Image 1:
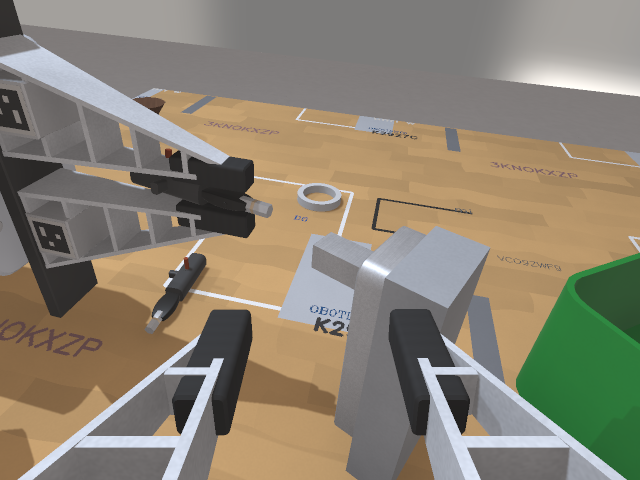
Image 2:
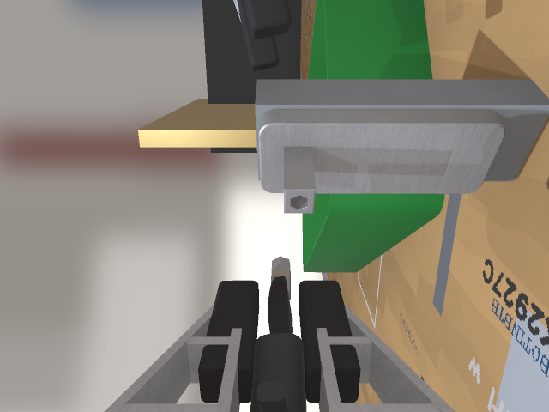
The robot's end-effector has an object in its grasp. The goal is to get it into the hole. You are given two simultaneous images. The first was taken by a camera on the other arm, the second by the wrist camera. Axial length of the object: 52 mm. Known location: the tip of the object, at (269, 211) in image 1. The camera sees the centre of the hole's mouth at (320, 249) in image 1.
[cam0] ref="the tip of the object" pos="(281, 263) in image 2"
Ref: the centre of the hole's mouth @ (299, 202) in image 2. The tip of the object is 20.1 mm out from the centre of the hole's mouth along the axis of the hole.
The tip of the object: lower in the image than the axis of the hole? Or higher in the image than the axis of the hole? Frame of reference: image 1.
higher
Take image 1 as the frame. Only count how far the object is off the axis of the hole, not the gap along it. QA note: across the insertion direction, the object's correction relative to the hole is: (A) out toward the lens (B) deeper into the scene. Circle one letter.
B
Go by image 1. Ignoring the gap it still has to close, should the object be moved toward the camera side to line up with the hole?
No
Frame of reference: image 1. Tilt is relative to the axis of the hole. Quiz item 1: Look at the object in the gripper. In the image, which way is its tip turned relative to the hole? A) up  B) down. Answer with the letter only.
A
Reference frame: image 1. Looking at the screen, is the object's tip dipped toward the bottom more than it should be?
No
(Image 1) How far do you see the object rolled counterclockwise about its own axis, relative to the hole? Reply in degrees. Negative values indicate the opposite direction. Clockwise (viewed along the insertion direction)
+7
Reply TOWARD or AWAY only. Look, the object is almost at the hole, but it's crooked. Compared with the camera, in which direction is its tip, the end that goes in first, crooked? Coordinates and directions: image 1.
AWAY
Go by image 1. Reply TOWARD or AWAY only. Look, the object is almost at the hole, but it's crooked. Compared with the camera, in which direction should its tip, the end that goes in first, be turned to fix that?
TOWARD
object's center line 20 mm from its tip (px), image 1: (216, 194)
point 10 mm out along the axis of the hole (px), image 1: (294, 236)
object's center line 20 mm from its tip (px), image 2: (280, 333)
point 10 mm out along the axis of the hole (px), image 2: (300, 230)
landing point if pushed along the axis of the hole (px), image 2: (281, 202)
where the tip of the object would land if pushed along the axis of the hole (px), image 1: (321, 235)
